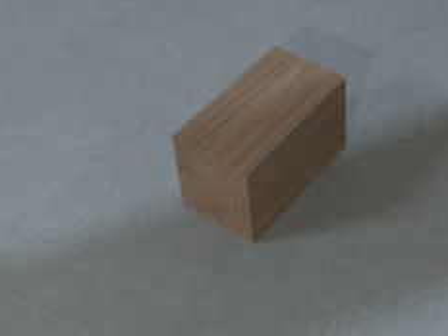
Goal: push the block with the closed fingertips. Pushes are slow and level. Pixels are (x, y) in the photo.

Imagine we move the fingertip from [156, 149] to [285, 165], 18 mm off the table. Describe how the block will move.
It slides, and turns counterclockwise by about 55° (seen from above).
